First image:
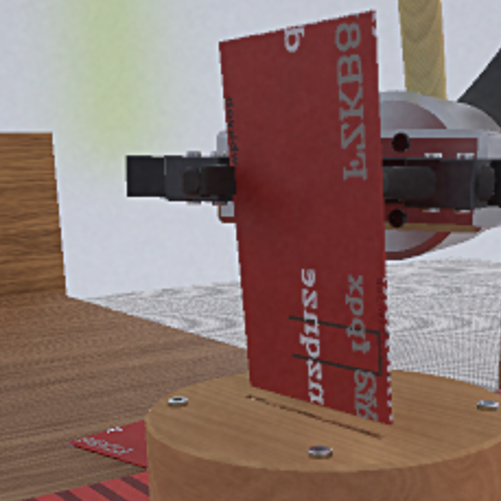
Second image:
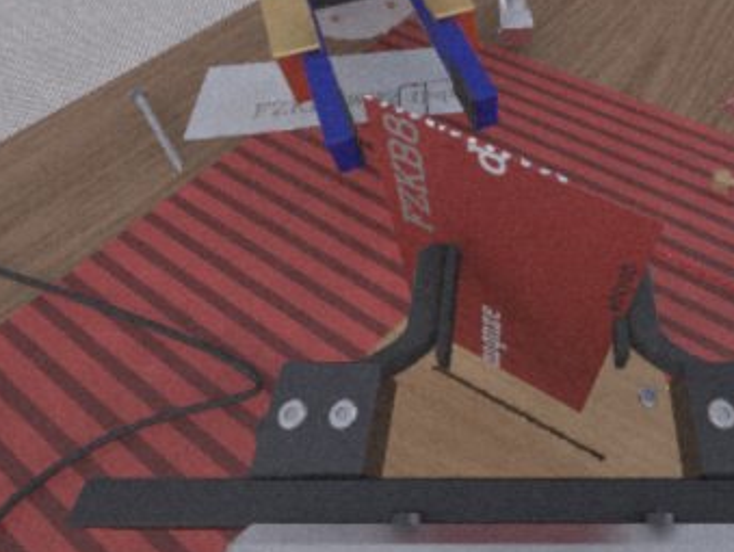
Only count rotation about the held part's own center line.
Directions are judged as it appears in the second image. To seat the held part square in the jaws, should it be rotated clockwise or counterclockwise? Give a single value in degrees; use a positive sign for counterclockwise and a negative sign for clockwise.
28
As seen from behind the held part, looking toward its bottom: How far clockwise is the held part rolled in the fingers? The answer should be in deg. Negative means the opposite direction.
28
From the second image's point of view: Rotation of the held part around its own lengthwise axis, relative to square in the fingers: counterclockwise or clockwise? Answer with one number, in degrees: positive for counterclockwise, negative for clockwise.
-28
